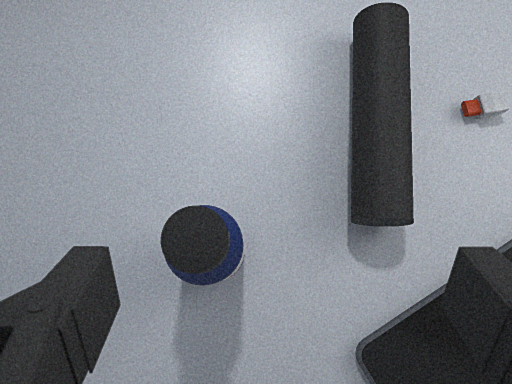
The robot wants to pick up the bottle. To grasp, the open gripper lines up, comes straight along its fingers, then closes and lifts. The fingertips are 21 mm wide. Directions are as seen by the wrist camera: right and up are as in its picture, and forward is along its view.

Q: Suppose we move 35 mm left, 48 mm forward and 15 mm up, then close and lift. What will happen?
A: It's held firmly, and lifts cleanly.
